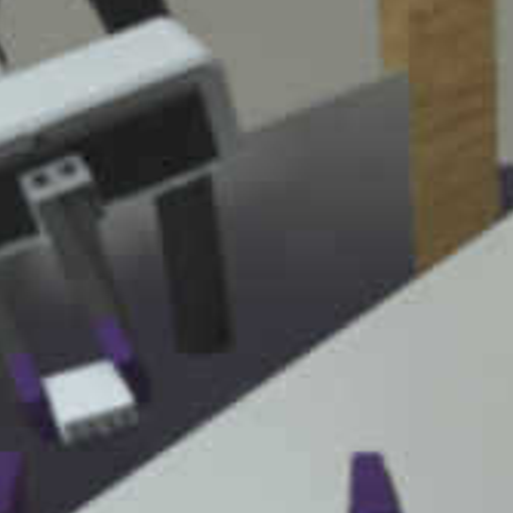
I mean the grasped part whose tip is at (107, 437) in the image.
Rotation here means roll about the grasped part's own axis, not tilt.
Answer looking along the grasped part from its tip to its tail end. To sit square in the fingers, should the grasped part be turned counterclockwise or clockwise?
Counterclockwise
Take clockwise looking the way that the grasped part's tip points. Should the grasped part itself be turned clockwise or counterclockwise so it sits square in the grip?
Clockwise
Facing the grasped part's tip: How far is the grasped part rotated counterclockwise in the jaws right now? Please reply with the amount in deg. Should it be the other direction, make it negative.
-8
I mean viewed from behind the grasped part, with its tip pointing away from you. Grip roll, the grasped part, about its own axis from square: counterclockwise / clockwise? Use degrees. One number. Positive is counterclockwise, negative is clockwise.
8
